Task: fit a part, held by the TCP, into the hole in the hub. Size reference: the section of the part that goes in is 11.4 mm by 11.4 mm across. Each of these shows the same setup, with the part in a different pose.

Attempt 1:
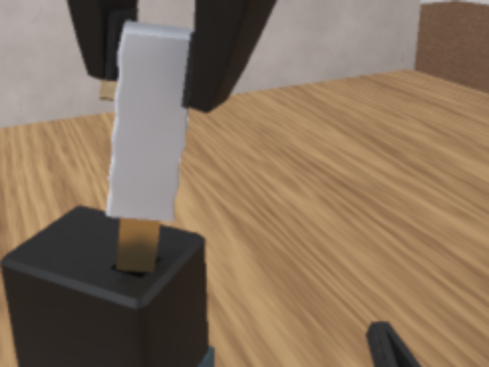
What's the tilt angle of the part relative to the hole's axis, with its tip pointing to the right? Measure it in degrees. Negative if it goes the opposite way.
-9
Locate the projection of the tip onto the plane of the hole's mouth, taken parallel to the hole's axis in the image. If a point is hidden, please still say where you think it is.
(136, 263)

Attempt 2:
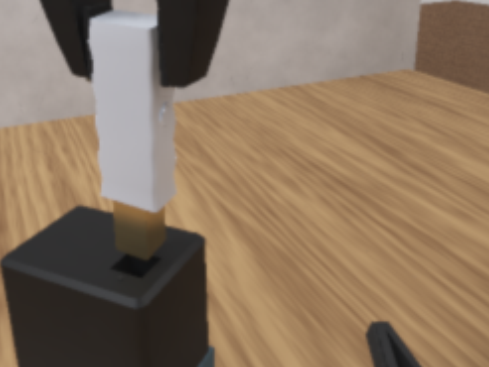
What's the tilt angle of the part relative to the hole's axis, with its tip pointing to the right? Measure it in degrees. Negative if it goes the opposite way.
-1
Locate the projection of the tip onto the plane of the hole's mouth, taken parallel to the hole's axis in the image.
(141, 255)

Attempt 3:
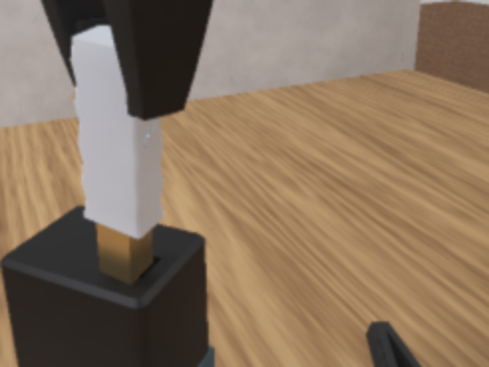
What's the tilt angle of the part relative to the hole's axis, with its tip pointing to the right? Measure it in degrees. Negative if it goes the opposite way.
-2
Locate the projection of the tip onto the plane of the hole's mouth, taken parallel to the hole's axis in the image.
(127, 271)
